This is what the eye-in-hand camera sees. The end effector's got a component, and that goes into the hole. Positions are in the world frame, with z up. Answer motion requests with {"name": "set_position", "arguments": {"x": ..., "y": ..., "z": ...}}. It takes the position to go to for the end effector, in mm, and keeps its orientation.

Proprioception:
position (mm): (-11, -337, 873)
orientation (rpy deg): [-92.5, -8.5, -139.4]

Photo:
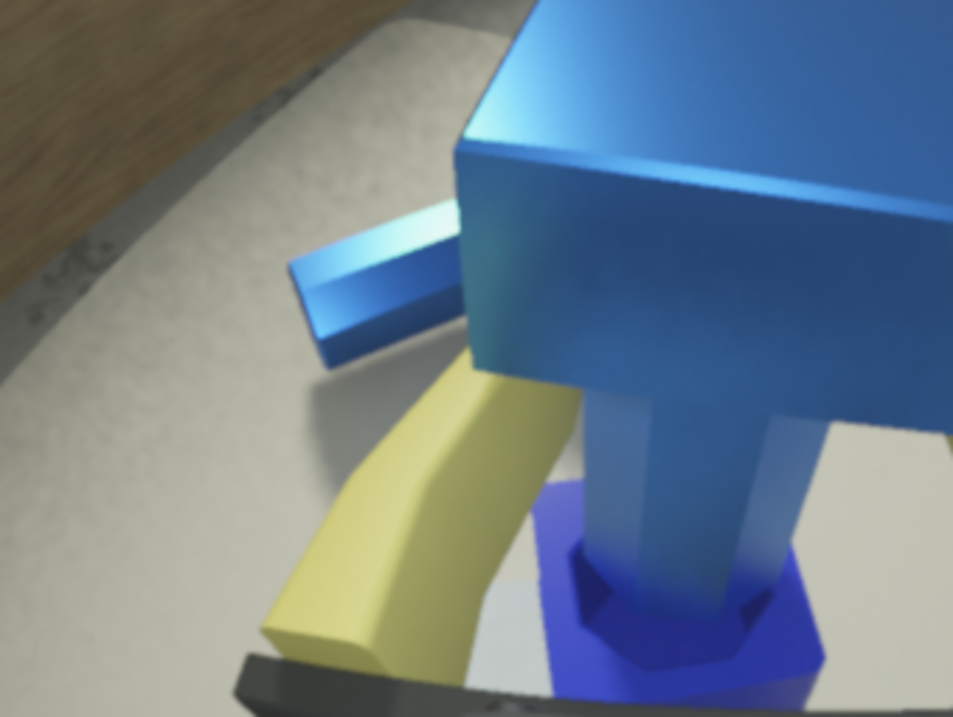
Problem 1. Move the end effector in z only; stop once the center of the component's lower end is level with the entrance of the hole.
{"name": "set_position", "arguments": {"x": -11, "y": -337, "z": 864}}

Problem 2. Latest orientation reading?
[-92.5, -8.5, -139.4]
